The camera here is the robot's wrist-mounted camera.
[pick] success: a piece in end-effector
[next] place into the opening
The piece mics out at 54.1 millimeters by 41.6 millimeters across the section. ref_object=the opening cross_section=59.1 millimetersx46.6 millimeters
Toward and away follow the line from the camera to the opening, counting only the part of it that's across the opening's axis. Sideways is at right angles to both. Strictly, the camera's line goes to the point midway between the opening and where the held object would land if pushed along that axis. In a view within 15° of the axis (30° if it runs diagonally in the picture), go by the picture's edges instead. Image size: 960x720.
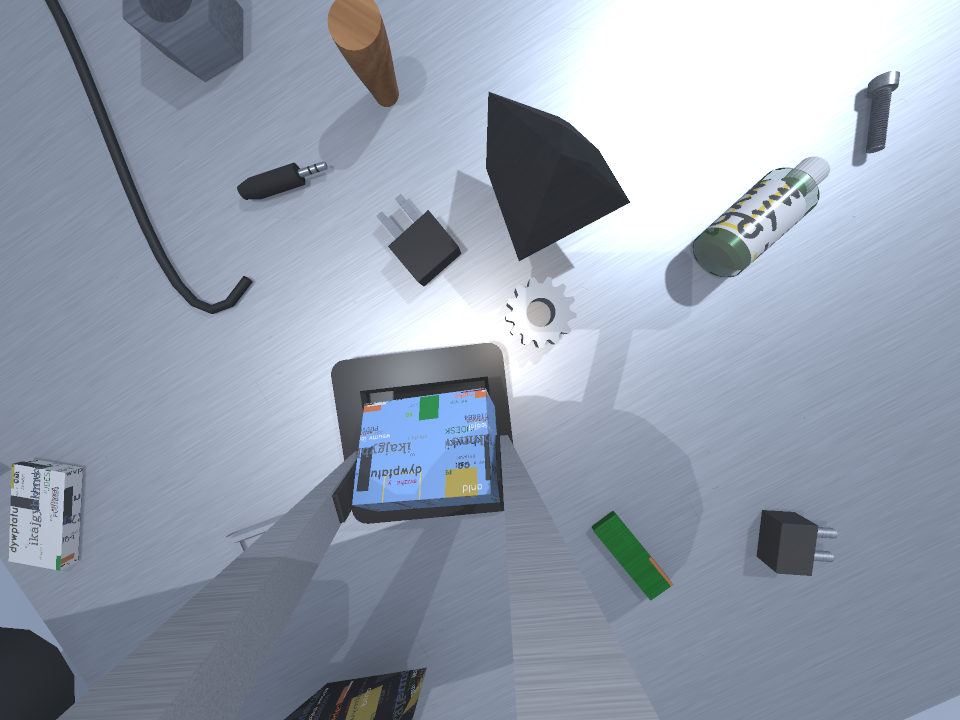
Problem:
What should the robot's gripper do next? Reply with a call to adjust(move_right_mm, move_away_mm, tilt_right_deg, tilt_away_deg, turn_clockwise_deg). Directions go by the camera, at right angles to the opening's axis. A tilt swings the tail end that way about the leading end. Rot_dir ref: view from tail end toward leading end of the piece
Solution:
adjust(-9.1, -2.0, 25, 24, 0)
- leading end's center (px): (438, 457)
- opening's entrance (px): (429, 434)
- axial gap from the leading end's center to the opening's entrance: 14 mm
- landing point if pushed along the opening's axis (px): (443, 447)
